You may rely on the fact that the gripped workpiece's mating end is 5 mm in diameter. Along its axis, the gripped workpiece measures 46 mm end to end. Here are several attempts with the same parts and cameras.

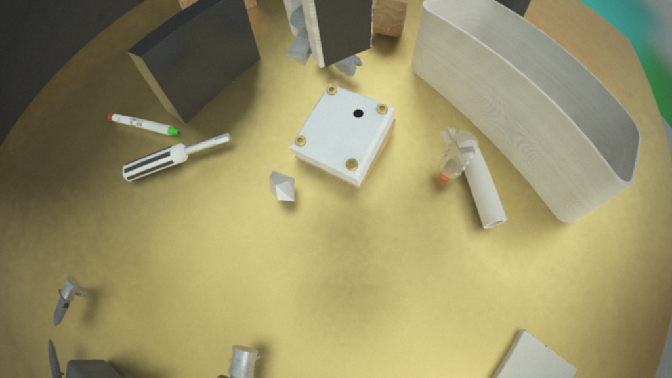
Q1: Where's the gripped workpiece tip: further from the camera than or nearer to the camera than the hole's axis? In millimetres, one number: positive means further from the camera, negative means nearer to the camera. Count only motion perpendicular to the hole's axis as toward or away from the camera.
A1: 4.5
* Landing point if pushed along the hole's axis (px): [357, 106]

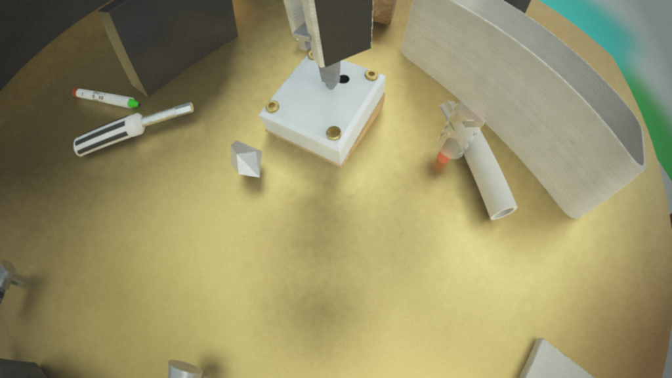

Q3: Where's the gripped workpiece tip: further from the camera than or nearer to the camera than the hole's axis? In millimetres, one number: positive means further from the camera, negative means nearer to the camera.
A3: -5.7
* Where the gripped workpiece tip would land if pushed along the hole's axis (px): [331, 89]

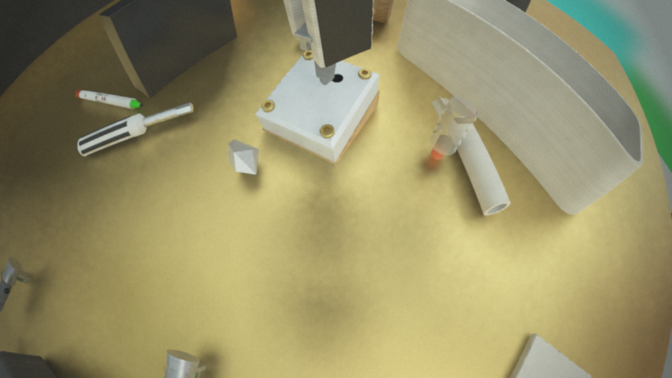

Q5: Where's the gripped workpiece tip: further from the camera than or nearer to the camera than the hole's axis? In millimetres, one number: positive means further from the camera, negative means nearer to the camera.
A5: -4.9
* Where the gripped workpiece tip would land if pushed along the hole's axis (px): [325, 87]

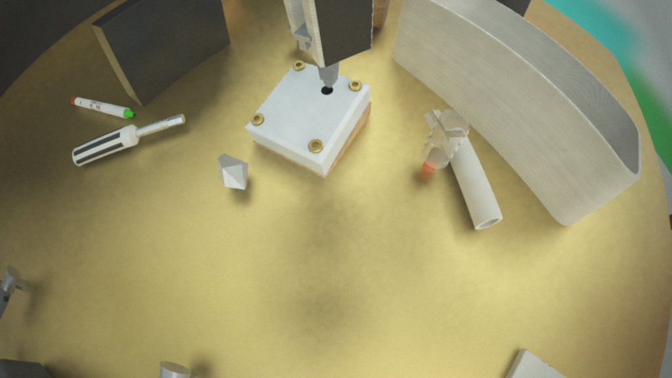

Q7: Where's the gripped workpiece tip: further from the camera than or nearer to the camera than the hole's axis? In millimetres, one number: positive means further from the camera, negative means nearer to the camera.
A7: -0.8
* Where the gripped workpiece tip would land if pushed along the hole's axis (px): [330, 90]

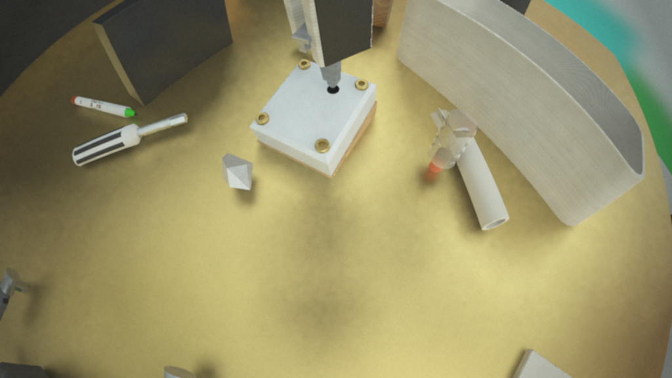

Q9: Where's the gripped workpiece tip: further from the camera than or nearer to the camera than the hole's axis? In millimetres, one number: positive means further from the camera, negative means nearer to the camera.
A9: 0.0
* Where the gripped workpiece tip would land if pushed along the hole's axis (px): [333, 89]

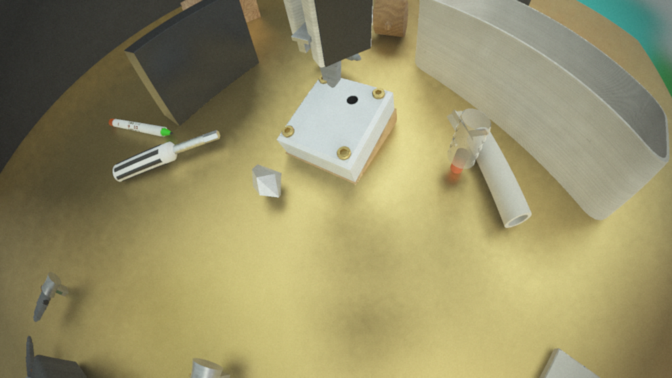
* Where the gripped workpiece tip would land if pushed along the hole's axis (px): [338, 102]

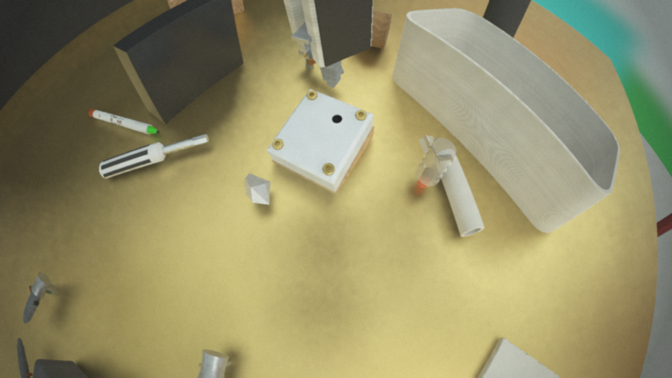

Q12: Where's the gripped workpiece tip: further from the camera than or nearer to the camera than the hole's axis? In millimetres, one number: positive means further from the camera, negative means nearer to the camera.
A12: 0.0
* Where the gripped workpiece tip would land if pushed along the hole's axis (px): [337, 118]

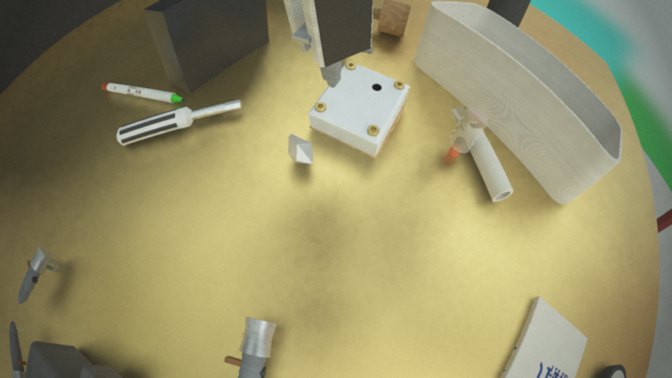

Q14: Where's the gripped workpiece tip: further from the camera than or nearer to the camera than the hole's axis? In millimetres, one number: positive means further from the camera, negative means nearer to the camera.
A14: -22.4
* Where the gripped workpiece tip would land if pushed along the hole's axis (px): [335, 115]
